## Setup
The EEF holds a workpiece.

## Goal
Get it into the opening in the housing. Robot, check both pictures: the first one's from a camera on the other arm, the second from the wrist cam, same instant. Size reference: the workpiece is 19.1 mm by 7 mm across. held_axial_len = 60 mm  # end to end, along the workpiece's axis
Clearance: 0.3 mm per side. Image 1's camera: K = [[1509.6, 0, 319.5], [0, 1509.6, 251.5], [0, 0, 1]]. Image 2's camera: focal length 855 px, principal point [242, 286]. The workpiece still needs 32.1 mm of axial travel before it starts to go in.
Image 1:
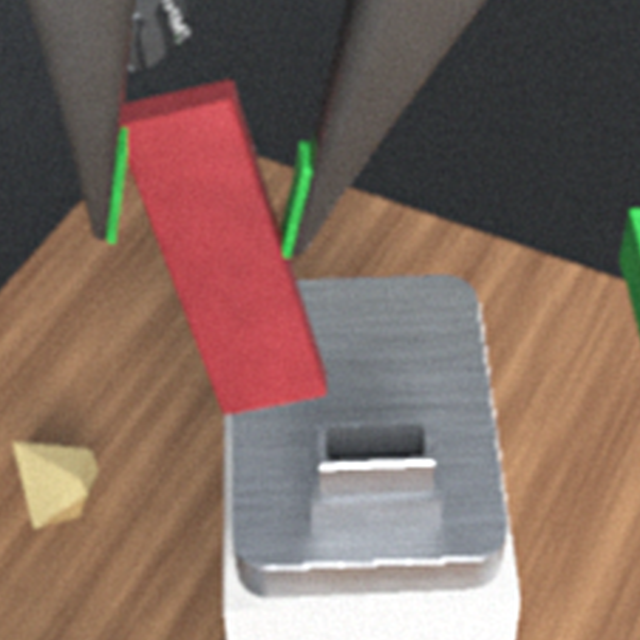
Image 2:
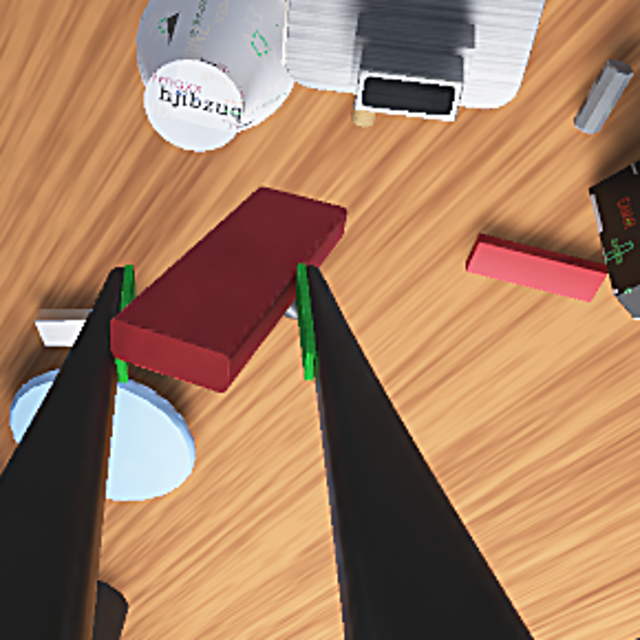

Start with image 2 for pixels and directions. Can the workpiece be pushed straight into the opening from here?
No. Tilt the workpiece's back end 12.8° right and 16.7° farther from the camera, pivoting on its tip. Shift the workpiece 18.8 mm right and 9.4 mm closer to the camera. Then slide it straight in.
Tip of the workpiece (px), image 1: [275, 394]
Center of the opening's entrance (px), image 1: [375, 442]
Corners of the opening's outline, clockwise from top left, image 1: [324, 428], [424, 424], [427, 457], [326, 461]
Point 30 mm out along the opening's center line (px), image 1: [377, 352]
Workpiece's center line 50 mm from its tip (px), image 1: [191, 156]
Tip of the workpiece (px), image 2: [300, 211]
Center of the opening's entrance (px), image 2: [407, 96]
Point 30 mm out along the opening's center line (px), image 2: [401, 179]
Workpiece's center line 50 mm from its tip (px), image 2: [196, 324]
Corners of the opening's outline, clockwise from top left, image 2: [364, 75], [457, 86], [450, 117], [360, 106]
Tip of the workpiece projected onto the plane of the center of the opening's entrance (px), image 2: [318, 123]
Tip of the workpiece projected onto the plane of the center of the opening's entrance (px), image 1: [281, 488]

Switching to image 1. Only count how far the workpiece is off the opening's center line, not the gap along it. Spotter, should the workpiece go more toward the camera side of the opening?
No

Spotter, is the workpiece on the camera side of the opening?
Yes
